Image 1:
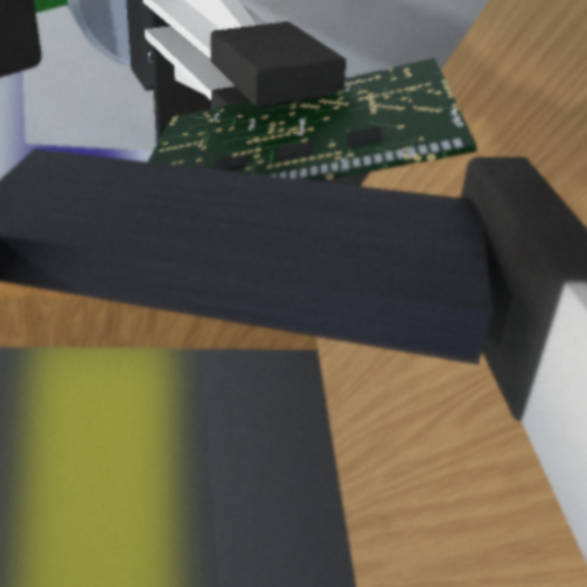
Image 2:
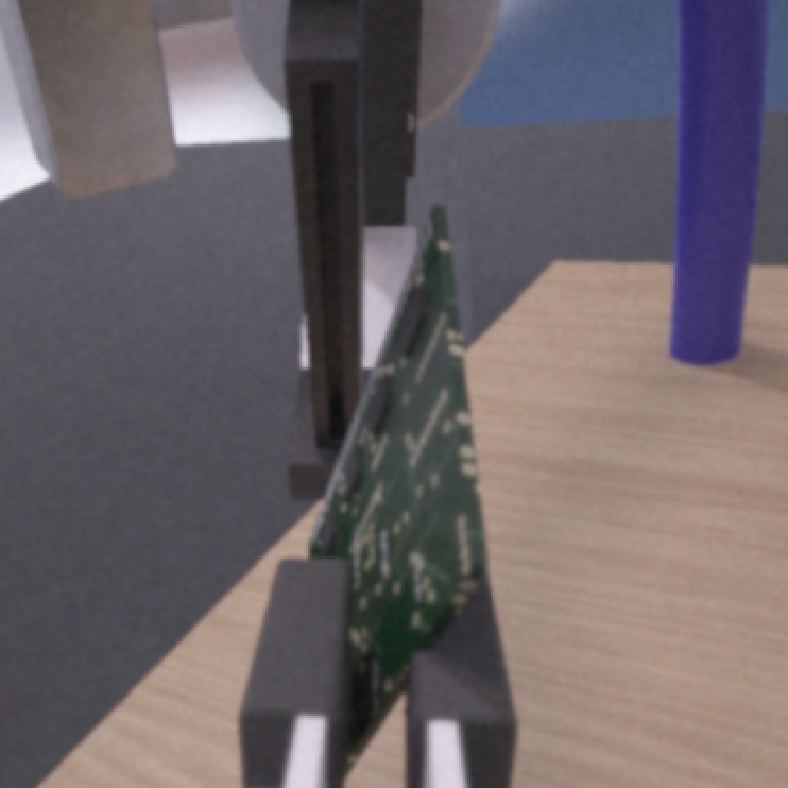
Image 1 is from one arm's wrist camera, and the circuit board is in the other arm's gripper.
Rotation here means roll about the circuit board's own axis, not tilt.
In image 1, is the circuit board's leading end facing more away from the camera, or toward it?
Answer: toward

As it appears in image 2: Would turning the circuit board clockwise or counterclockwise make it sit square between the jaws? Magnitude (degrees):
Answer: counterclockwise, 16 degrees
